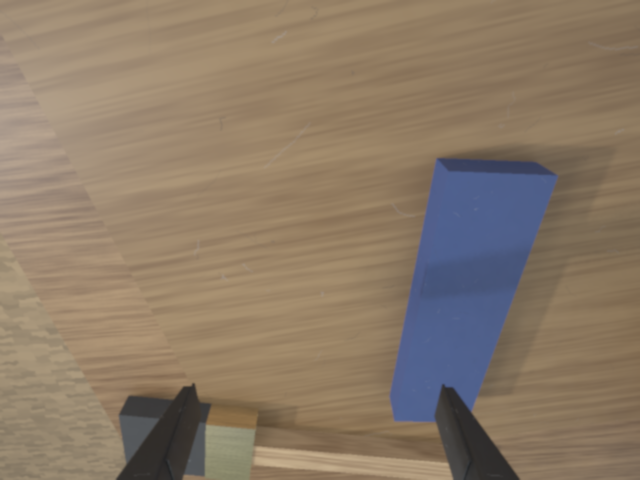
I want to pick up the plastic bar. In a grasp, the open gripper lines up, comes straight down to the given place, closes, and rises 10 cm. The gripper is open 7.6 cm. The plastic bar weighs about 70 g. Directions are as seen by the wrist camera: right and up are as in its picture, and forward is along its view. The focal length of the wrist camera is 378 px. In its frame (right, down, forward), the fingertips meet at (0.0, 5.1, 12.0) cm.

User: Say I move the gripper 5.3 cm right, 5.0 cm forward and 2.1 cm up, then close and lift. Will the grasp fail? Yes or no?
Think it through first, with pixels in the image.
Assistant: Open fingertips: (351, 305) and (520, 306)
Their height above the table: 0.5 cm
Way in: clear.
The fingers overlap it by 1.0 cm from their tips.
Width at the pads: 3.8 cm
Once gripped, the pads press on it head-on.
Weight: about 70 g
Center of mass: (454, 311), 0.1 cm horizontally from the middle of where it's gripped
The pads can hold that.
Answer: No

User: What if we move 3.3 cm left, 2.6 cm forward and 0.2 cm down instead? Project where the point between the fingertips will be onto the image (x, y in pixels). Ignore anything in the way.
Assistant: (232, 376)

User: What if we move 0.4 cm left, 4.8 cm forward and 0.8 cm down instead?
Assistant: (310, 372)

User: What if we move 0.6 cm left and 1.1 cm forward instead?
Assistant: (301, 386)

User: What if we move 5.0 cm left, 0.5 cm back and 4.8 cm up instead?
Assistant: (154, 248)

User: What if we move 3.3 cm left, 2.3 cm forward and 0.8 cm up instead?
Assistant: (231, 352)
